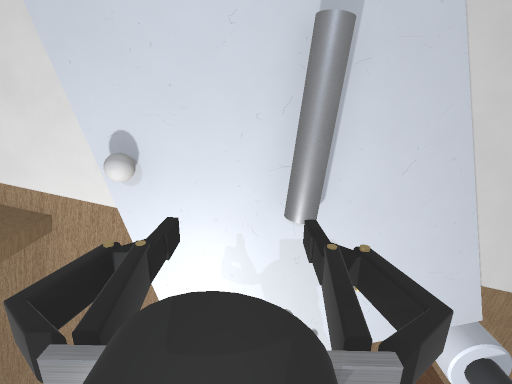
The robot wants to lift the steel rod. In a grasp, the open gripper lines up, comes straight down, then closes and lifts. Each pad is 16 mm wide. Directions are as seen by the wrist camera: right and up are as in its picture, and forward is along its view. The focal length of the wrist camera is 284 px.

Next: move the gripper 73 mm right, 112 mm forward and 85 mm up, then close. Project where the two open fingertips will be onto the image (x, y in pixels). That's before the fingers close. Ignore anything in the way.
(282, 129) and (357, 130)

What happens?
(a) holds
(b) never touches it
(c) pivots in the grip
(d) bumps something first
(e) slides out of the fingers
b

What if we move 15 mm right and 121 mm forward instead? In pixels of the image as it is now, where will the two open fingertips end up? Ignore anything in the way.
(225, 213) and (298, 215)

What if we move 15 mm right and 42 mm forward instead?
(214, 222) and (314, 223)

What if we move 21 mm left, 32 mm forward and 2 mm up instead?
(161, 220) and (266, 221)

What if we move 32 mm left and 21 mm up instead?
(126, 194) and (250, 196)

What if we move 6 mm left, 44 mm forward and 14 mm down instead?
(187, 239) and (285, 241)

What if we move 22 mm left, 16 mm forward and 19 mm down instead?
(152, 254) and (265, 256)

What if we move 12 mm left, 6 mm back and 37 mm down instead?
(156, 293) and (284, 296)

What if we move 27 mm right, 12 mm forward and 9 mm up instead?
(226, 213) and (342, 215)
